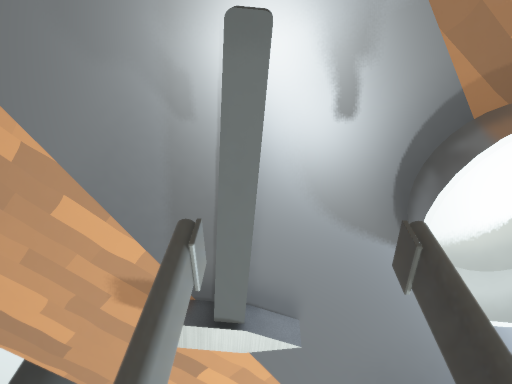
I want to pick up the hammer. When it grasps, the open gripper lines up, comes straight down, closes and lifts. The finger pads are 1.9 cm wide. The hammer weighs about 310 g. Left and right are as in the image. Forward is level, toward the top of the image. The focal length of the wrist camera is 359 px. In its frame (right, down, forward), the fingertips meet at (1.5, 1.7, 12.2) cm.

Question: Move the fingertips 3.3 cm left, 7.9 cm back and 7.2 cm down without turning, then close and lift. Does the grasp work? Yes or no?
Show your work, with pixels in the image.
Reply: Open fingertips: (179, 270) and (283, 271)
Their height above the table: 1.0 cm
Way in: clear.
The fingers overlap it by 0.7 cm from their tips.
Width at the pads: 2.1 cm
Once gripped, the pads press on it head-on.
Weight: about 310 g
Center of mass: (226, 313), 3.8 cm horizontally from the middle of where it's gripped
The pads can hold that.
Answer: Yes

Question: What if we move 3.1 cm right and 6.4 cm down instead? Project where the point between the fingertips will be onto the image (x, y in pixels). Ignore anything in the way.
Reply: (354, 163)

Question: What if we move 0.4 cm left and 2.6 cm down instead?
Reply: (284, 201)

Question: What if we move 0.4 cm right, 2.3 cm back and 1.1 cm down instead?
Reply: (304, 271)

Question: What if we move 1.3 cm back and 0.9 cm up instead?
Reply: (298, 289)

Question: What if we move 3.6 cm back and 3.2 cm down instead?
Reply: (290, 261)

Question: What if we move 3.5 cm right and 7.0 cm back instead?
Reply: (371, 372)

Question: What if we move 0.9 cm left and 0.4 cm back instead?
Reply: (272, 251)

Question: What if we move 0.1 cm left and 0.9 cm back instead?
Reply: (294, 262)
